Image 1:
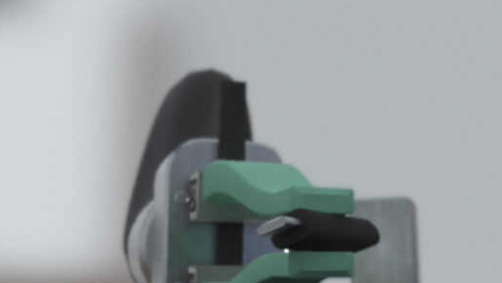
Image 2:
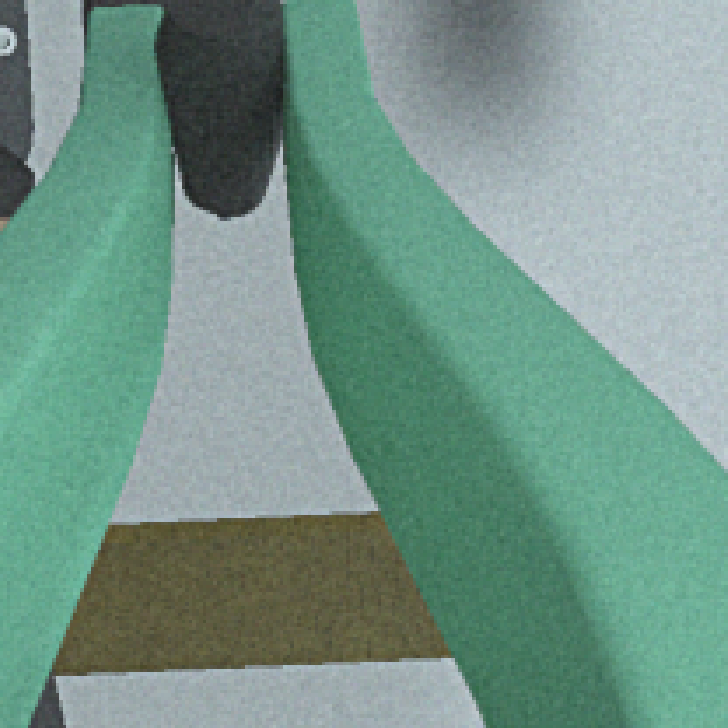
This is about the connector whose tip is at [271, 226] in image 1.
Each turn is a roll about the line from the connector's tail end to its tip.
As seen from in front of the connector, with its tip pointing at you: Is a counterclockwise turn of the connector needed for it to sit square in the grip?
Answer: No

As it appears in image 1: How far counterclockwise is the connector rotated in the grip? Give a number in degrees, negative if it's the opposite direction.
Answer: +19.3

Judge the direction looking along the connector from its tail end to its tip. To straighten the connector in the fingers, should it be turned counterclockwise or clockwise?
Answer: Counterclockwise

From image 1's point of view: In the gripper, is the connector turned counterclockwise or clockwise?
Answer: Counterclockwise
